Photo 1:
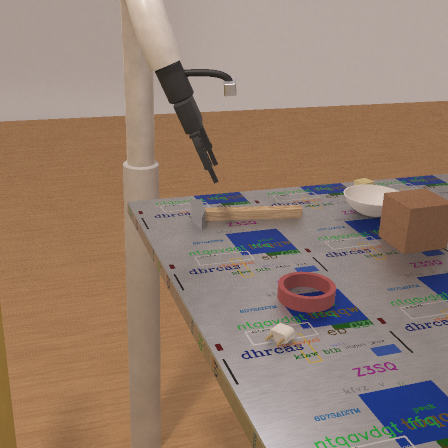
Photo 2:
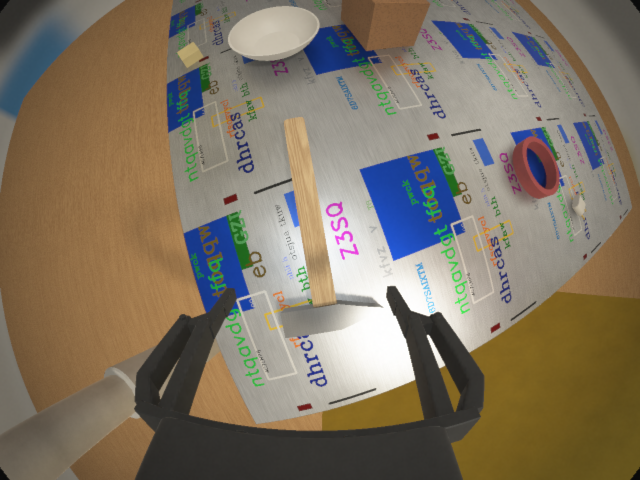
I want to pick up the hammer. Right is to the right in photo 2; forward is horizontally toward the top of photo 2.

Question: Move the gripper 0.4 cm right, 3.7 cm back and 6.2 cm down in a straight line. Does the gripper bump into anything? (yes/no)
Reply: no
